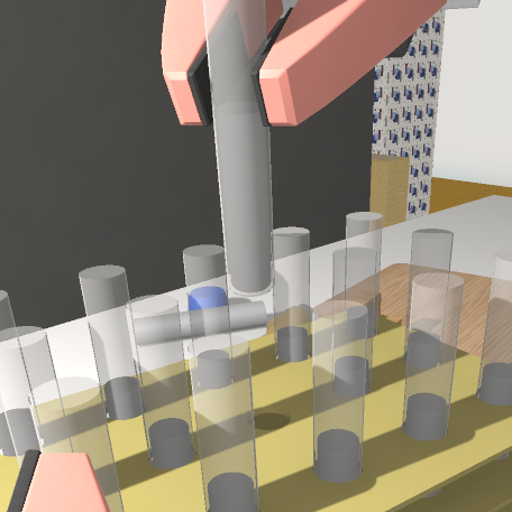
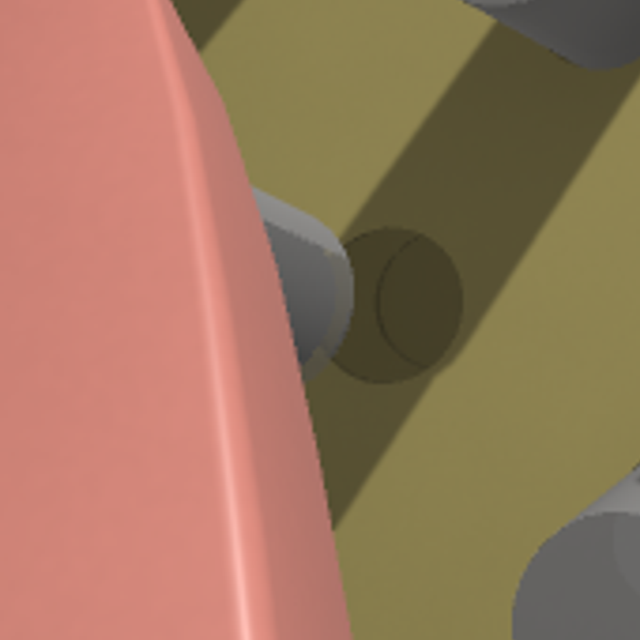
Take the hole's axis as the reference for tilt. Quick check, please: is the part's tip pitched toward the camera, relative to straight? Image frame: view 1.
No

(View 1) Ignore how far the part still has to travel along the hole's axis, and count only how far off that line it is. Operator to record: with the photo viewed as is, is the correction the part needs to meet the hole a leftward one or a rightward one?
Rightward

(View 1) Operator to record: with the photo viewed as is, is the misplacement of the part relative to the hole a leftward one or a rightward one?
Leftward

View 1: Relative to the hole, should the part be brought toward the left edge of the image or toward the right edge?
It should be brought toward the right edge.
